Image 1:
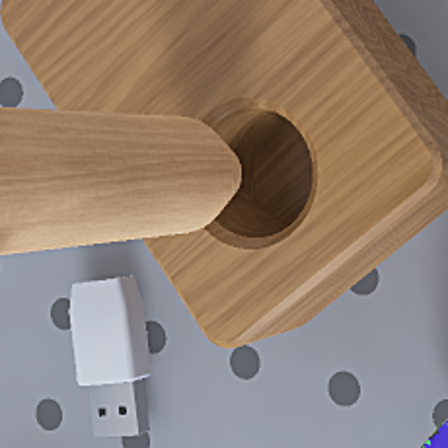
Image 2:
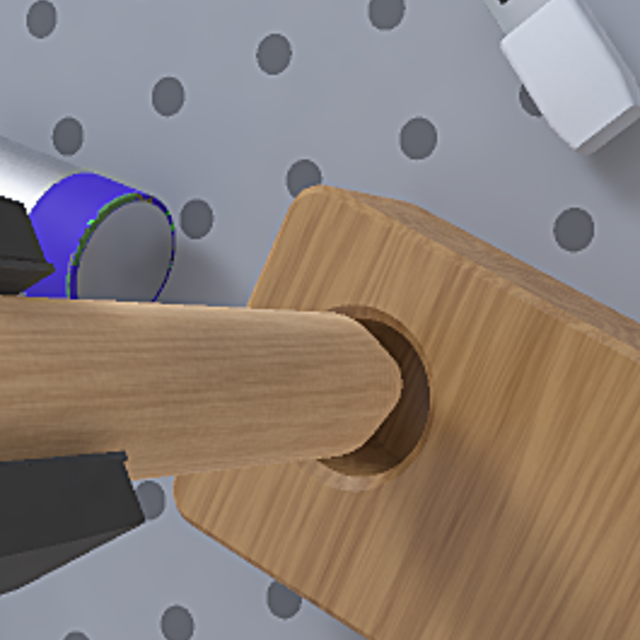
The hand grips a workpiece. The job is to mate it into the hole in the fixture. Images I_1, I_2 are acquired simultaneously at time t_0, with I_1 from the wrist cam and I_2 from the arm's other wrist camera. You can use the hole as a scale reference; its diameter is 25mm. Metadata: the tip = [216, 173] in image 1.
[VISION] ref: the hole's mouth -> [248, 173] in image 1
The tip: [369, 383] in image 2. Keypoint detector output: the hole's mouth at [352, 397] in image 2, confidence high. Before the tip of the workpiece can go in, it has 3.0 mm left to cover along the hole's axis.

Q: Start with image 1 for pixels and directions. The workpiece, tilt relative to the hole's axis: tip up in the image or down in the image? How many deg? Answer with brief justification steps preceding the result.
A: Tip at [216, 173]
50 mm back along its center line: [44, 179]
If it were straight, that would be at [44, 179]
The difference has a component of 0.0 px down in the image
At about 6.7 px/mm, that's 0.0 / 6.7 = 0.0 mm
Its rear end leans asin(0.0 / 50) = 0° that way
Final answer: 0°
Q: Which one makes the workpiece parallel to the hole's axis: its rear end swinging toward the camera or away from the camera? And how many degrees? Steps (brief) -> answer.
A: Tip at [216, 173]
50 mm back along its center line: [44, 179]
If it were straight, that would be at [44, 179]
The difference has a component of 0.0 px away from the camera
At about 5.56 px/mm, that's 0.0 / 5.56 = 0.0 mm
Its rear end leans asin(0.0 / 50) = 0° that way
Final answer: 0°
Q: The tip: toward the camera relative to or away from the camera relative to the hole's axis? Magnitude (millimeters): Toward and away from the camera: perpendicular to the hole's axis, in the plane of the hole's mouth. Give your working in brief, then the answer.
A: Image 1: tip at [216, 173], hole at [248, 173]
Image 2: tip at [369, 383], hole at [352, 397]
Let g be the gap along the axis, d the offset away from image 1's camera, and s the offset downward in image 1
s ≈ -0.1 mm
In image 1 it looks 6.1 mm out along the axis: 0.48 g + 0.88 d = 6.1
In image 2 it looks -2.7 mm out along the axis: 0.51 g - 0.78 d + 0.35 s = -2.7
Solving: g = 2.9 mm, d = 5.3 mm
Final answer: 5.3 mm away
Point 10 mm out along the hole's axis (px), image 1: [222, 174]
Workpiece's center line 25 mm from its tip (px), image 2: [276, 386]
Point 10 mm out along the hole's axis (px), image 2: [317, 399]
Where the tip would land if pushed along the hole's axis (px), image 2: [379, 383]
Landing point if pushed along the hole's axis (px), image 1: [224, 173]
